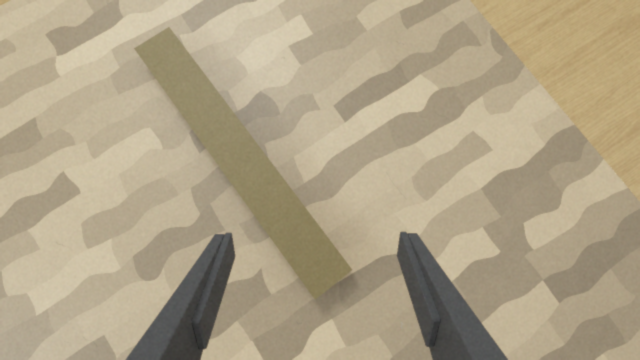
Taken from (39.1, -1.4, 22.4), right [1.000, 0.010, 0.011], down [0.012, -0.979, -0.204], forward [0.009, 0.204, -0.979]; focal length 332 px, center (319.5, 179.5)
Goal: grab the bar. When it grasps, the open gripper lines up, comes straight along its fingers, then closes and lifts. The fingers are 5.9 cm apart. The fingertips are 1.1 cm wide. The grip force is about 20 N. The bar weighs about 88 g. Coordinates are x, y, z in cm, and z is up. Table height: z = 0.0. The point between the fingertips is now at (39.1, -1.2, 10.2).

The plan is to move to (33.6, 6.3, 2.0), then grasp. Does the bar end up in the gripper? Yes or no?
No

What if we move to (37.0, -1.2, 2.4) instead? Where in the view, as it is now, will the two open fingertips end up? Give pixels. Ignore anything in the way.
(231, 245) and (331, 245)

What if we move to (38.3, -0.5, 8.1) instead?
(229, 228) and (368, 227)

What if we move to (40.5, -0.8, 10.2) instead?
(272, 233) and (434, 232)

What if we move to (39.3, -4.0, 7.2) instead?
(252, 312) and (389, 311)
